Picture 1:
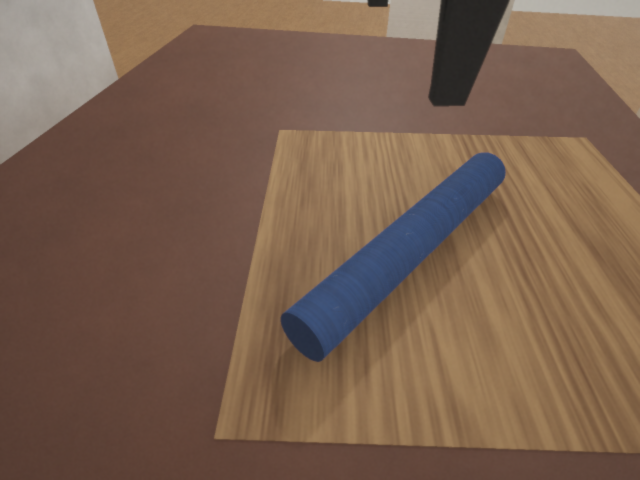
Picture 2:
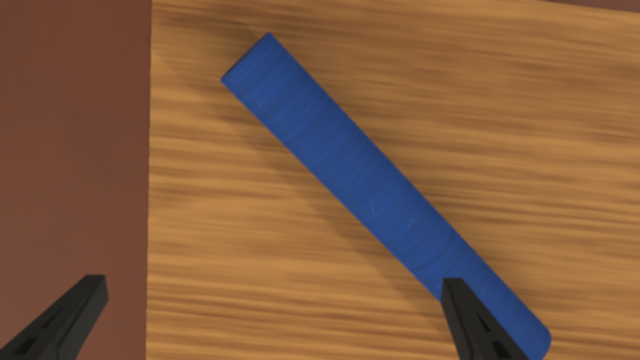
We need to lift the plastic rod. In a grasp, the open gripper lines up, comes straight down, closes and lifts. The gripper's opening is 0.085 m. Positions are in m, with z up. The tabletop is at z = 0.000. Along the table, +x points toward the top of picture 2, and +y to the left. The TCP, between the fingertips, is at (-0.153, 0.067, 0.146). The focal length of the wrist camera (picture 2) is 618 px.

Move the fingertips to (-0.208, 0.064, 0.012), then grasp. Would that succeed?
No

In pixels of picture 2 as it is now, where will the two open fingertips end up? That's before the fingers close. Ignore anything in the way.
(214, 239) and (388, 241)
